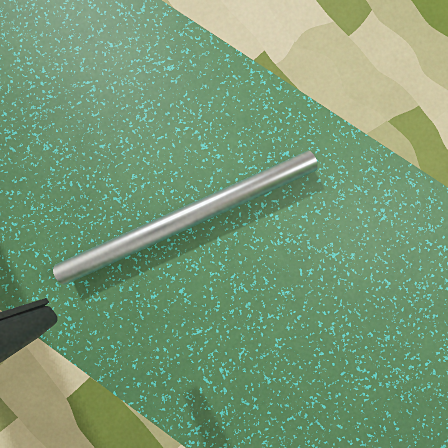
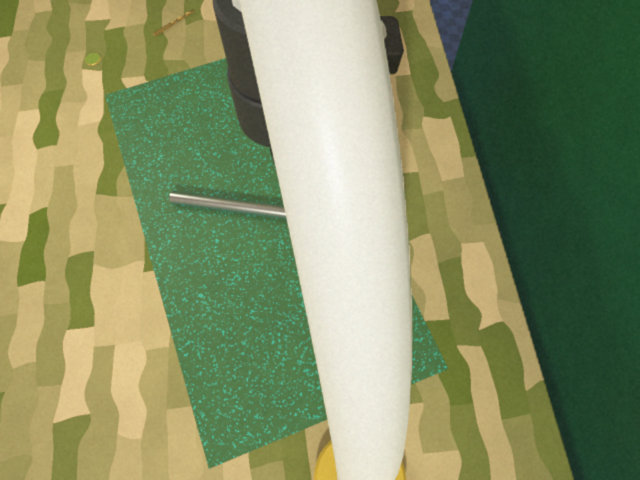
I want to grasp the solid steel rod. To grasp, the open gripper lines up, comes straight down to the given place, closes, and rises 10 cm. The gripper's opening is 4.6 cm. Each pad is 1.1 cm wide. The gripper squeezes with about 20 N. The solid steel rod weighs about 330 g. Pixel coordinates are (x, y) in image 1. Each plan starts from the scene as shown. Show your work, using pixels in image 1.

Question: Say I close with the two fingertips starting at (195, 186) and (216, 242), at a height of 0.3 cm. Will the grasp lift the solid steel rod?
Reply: Way in: clear.
The fingers overlap it by 1.4 cm from their tips.
Width at the pads: 1.6 cm
Once gripped, the pads press on it head-on.
Weight: about 330 g
Center of mass: (188, 216), 1.2 cm horizontally from the middle of where it's gripped
The pads can hold that.
Answer: Yes

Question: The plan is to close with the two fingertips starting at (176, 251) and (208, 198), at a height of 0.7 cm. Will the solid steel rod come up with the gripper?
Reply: Way in: a finger hits the solid steel rod at (214, 199).
Answer: No

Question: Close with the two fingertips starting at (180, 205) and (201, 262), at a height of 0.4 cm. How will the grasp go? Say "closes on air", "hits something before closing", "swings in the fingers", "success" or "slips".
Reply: Way in: clear.
The fingers overlap it by 1.2 cm from their tips.
Width at the pads: 1.6 cm
Once gripped, the pads press on it head-on.
Weight: about 330 g
Center of mass: (188, 216), 0.3 cm horizontally from the middle of where it's gripped
The pads can hold that.
Answer: success
